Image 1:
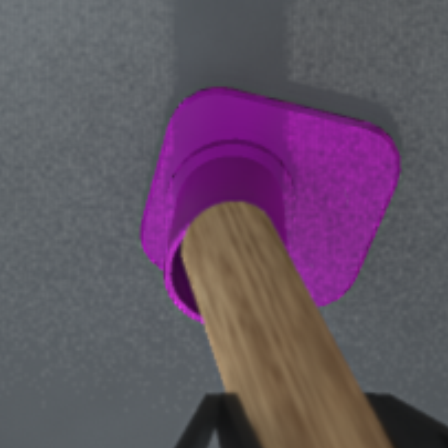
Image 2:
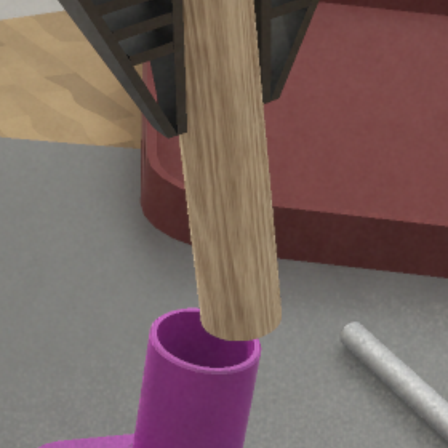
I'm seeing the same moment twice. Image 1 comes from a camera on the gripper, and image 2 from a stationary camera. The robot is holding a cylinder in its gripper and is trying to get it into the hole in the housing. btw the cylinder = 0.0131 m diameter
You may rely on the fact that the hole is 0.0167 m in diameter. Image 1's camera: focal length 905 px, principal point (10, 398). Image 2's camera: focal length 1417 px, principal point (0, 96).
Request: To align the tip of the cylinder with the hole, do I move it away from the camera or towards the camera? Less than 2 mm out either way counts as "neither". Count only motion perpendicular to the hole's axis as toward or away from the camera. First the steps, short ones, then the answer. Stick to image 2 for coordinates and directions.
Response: Image 2: tip at (241, 316), hole at (205, 338)
Image 1: tip at (228, 244), hole at (225, 271)
Let g be the gap along the axis, d the offset away from image 2's camera, and s the offset to the right in image 2
s ≈ 5.2 mm
In image 2 it looks 4.5 mm out along the axis: 0.83 g + 0.55 d - 0.01 s = 4.5
In image 1 it looks 0.2 mm across the axis (right is positive): -0.66 d - 0.75 s = 0.2
Solving: g = 9.6 mm, d = -6.2 mm
Answer: Away

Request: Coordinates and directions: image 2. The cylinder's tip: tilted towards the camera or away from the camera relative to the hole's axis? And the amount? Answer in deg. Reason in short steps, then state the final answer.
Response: If it were straight, the cylinder would be seen about 58° from end-on
It's seen about 55° from end-on
Its back end leans 58 - 55 = 3° towards the camera, so its tip points away from the camera
Answer: 3 degrees away

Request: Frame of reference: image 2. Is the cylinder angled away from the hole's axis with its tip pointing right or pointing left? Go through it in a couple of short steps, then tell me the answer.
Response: Tip at (241, 316)
50 mm back along its center line: (212, 39)
If it were straight, that would be at (291, 34)
The difference has a component of 77.7 px left
At about 6.85 px/mm, that's 77.7 / 6.85 = 11.3 mm
Its back end leans asin(11.3 / 50) = 13° that way, so its tip points right
Answer: Right
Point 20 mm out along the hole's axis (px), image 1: (221, 329)
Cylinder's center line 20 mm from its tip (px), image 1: (259, 319)
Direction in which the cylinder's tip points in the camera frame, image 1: [0.00, -0.59, 0.81]
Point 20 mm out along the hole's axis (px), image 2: (222, 237)
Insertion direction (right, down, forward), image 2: [-0.08, 0.90, 0.42]
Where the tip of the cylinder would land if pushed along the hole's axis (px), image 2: (232, 365)
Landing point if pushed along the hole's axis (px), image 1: (229, 221)
